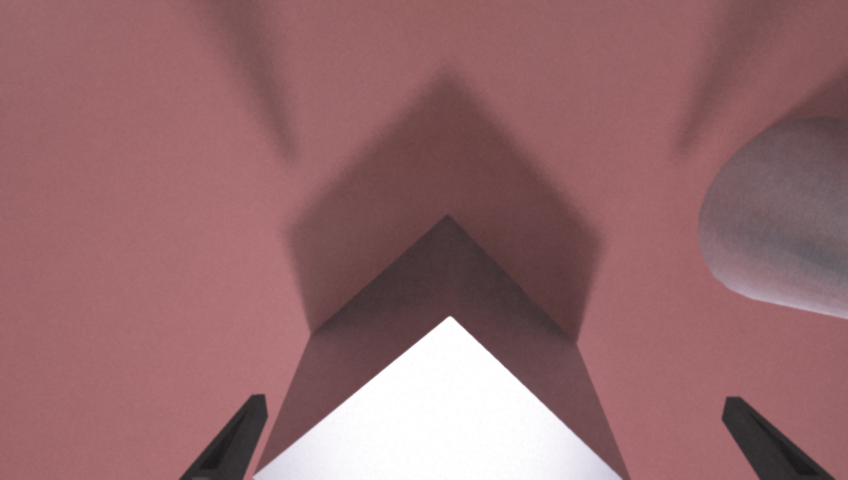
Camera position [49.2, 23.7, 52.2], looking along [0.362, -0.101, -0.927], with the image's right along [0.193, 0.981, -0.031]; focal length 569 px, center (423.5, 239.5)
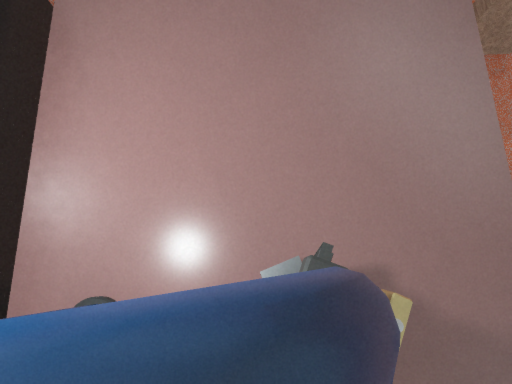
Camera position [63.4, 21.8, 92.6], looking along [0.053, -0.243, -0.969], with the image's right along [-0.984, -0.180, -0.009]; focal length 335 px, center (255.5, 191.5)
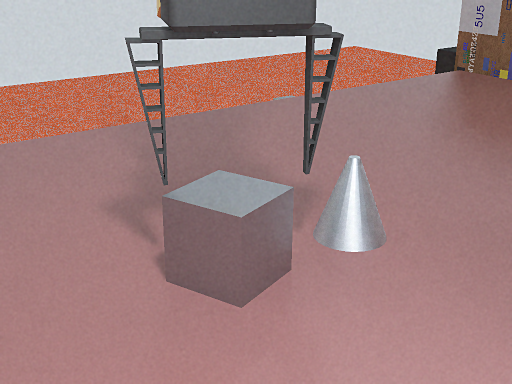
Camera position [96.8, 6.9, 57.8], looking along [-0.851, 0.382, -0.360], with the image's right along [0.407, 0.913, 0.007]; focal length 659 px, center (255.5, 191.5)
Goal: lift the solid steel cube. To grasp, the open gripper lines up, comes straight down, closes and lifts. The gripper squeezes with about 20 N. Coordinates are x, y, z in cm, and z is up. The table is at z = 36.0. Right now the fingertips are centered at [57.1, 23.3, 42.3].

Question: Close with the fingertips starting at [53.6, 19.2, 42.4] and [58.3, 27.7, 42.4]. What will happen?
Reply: The fingers miss it, and close on air.
